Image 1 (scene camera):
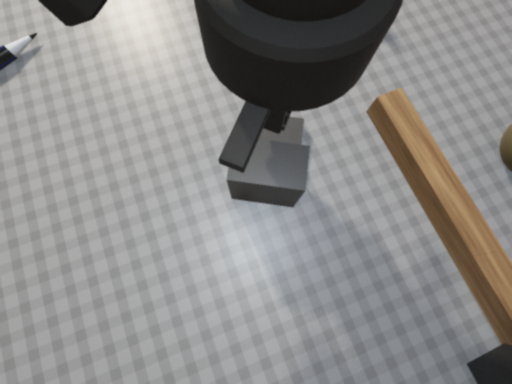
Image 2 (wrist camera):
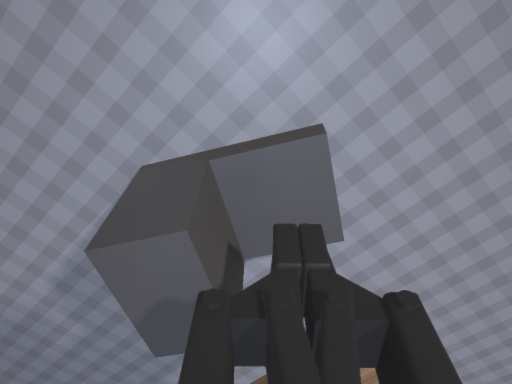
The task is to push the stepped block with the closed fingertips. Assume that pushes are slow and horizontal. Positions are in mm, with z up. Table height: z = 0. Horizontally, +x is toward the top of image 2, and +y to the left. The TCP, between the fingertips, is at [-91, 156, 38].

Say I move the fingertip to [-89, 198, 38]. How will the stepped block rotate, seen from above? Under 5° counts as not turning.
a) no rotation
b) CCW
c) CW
b

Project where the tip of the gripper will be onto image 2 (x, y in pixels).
[160, 241]
